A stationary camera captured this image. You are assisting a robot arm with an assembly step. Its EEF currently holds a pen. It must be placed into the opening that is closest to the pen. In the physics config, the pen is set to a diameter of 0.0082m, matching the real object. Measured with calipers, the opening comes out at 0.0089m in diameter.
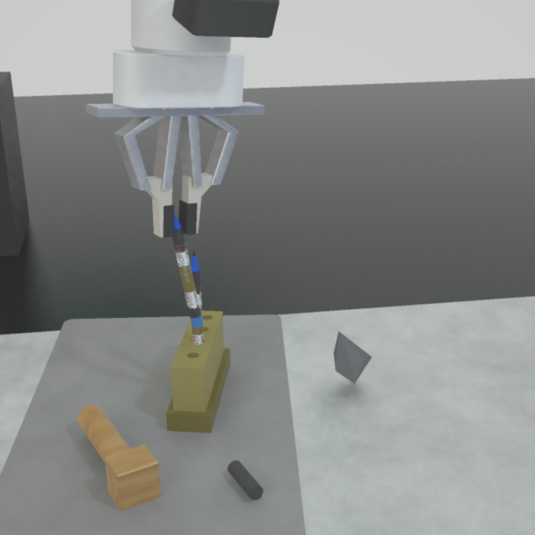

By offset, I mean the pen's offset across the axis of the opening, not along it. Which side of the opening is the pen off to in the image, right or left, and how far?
Right, 4 mm
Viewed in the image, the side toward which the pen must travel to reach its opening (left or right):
Left
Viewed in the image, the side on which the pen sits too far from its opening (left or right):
Right
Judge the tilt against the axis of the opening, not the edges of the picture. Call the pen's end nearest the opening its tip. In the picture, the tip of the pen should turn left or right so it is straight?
left
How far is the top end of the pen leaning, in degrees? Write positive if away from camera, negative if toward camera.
-10°
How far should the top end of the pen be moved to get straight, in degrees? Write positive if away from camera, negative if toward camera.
+10°
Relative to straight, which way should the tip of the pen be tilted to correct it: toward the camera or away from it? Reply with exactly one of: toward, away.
toward
